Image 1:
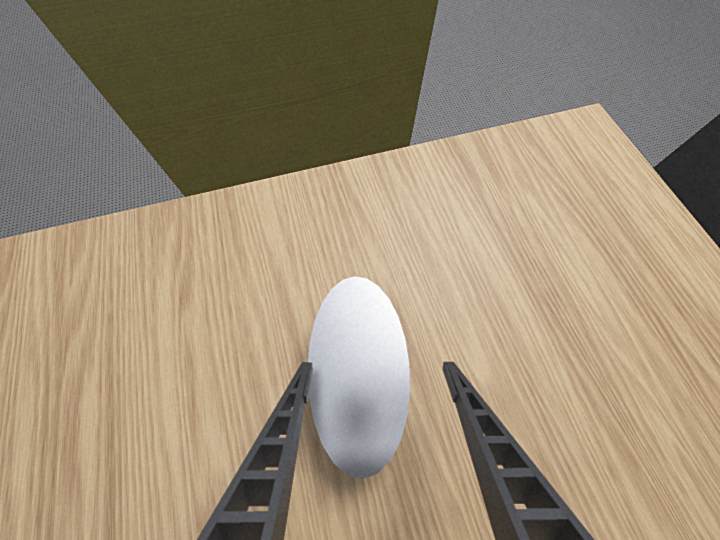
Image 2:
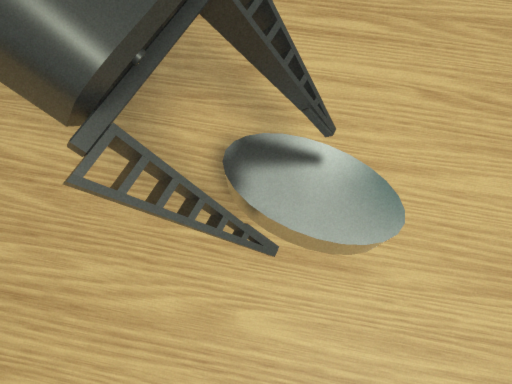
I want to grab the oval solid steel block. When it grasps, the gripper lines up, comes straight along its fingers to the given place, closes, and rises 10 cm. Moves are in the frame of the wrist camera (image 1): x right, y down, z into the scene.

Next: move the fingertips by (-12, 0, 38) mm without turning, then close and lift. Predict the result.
It's held firmly, and lifts cleanly.

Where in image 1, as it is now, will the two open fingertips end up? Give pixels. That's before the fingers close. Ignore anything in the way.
(302, 347) and (407, 346)

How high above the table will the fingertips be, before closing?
7 mm

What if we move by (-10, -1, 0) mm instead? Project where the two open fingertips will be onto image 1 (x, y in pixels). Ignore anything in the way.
(291, 363) and (421, 363)

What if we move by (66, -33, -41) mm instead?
(479, 307) and (654, 307)
